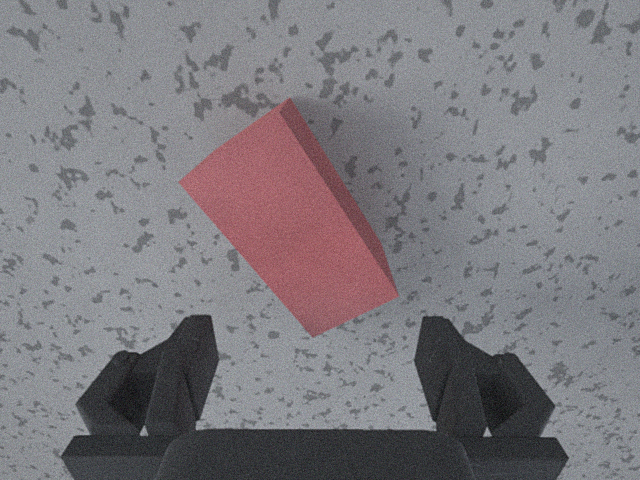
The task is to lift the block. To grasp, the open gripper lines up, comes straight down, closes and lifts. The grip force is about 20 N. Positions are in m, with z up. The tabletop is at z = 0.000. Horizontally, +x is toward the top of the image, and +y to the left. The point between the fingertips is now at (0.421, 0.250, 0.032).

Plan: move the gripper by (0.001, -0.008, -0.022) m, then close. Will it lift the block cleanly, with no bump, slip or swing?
No.

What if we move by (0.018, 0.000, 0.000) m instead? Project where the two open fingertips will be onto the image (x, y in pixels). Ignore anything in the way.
(208, 299) and (425, 300)

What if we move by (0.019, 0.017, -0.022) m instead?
(182, 265) and (369, 267)

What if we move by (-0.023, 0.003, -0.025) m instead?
(231, 336) and (391, 337)

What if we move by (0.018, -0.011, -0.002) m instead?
(239, 295) and (452, 296)

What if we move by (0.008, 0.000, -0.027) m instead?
(228, 279) and (403, 281)
